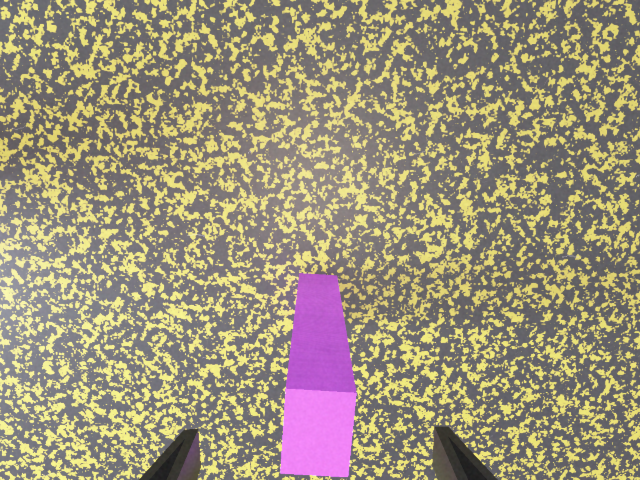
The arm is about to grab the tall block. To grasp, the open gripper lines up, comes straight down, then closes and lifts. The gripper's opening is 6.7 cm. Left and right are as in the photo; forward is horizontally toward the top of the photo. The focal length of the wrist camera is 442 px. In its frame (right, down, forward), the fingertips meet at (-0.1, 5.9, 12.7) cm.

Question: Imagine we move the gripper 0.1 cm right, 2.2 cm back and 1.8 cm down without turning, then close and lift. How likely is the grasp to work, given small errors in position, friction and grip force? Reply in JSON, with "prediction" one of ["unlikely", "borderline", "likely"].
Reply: {"prediction": "borderline"}

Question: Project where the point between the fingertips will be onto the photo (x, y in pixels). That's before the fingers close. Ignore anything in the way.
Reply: (319, 466)

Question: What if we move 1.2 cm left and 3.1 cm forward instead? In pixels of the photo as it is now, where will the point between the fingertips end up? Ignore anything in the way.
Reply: (272, 348)

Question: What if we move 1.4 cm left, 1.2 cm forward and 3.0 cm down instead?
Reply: (274, 357)

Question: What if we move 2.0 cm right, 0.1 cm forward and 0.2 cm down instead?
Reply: (384, 439)

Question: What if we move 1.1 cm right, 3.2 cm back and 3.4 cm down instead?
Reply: (345, 459)

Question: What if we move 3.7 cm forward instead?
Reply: (316, 327)

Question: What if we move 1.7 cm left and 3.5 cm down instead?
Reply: (269, 382)

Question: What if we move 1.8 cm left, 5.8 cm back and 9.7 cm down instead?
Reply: (282, 419)
